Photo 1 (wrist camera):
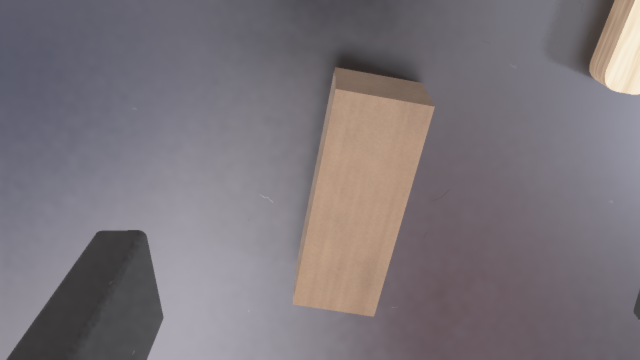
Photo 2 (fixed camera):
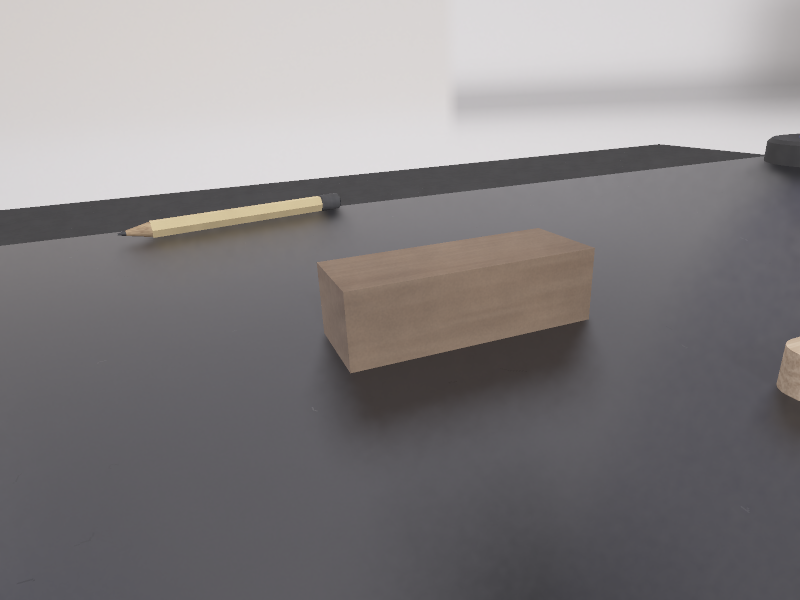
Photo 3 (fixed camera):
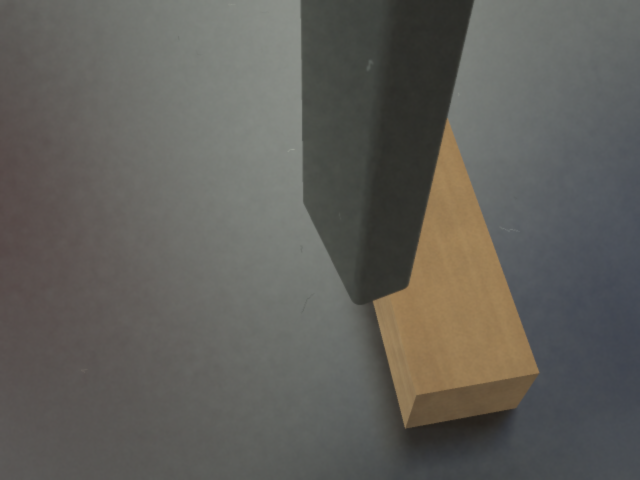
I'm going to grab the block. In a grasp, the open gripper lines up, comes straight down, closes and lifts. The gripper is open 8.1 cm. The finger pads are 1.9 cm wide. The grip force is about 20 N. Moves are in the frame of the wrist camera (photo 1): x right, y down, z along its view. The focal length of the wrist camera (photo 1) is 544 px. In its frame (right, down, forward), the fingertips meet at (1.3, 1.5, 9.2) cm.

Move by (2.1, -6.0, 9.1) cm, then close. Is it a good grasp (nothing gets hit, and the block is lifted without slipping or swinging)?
No.

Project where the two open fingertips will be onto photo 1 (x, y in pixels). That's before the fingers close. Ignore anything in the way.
(300, 48) and (541, 42)
